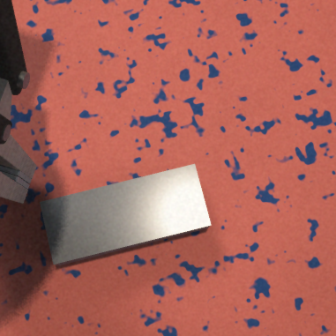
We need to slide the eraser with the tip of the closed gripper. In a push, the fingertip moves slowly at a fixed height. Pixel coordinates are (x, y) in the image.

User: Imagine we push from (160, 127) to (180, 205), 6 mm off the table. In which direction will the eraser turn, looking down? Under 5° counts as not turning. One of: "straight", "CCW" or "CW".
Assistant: CW
